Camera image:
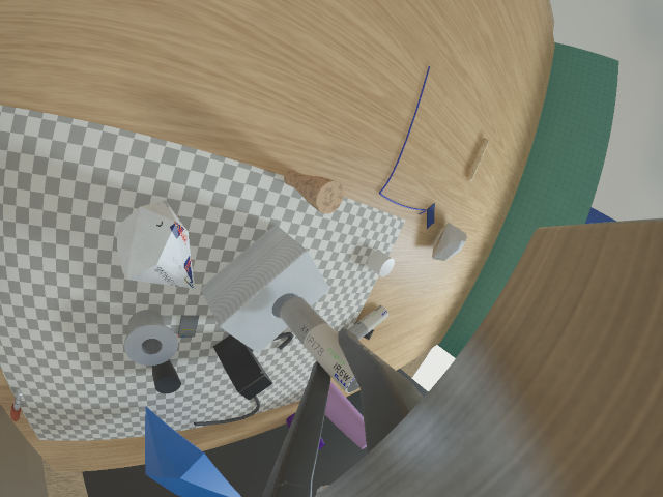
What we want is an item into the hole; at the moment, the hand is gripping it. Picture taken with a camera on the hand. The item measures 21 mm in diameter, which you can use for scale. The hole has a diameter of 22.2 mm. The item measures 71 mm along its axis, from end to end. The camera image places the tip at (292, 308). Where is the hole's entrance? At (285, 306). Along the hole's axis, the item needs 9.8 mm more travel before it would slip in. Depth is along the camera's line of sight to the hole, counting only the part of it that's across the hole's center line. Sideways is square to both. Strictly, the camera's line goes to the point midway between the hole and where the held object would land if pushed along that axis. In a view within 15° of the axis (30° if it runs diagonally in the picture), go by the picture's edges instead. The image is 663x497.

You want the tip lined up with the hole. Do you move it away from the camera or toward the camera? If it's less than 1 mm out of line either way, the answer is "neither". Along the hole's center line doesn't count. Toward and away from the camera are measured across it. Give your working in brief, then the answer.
Tip at (292, 308), hole at (285, 306)
Gap along the axis ≈ 9.8 mm
Pushed straight in, it lands at (285, 300)
Its miss has a component of 4.9 px toward the camera
Scale that way ≈ 0.88 px/mm
Offset = 4.9 / 0.88 = 5.6 mm
Final answer: away
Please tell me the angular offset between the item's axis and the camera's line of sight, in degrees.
52 degrees
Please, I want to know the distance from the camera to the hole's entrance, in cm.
20.2 cm
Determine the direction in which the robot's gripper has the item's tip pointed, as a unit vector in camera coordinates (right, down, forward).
[-0.62, -0.45, 0.64]
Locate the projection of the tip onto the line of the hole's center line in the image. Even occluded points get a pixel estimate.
(292, 314)
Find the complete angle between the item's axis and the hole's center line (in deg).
1 degree
